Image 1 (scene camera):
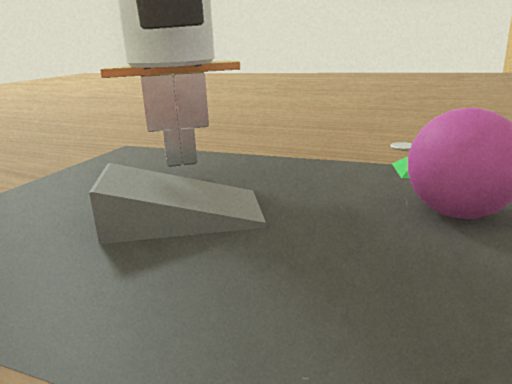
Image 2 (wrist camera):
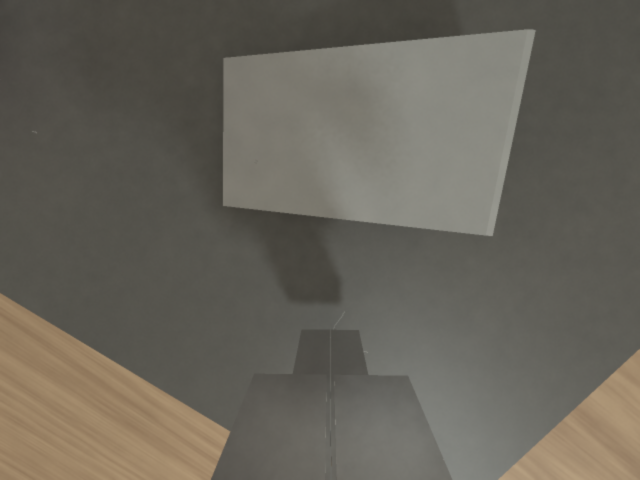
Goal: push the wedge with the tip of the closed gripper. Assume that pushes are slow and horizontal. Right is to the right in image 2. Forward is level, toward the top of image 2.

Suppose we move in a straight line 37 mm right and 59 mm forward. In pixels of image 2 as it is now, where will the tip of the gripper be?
(433, 191)

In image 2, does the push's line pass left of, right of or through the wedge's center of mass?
Right of it

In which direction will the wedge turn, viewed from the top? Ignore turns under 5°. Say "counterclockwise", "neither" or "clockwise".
counterclockwise
